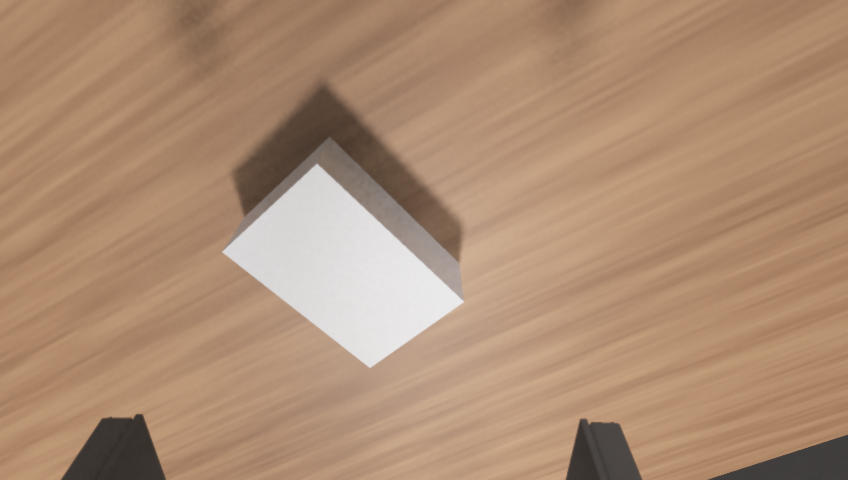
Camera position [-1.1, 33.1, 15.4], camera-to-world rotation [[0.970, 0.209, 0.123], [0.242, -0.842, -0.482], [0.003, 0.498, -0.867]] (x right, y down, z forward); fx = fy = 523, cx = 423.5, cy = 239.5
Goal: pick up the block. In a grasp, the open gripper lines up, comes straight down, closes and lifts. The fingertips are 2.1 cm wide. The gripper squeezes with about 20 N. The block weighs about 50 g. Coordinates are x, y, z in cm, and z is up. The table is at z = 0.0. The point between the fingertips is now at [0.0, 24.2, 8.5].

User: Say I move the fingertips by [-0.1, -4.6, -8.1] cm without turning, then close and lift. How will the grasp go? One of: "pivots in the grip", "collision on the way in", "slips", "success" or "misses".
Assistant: slips

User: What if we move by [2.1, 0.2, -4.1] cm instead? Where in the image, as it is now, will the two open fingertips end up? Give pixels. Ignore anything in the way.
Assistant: [304, 329] and [607, 333]

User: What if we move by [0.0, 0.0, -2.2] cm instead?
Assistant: [198, 370] and [547, 374]

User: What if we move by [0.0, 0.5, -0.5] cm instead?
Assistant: [168, 414] and [572, 418]
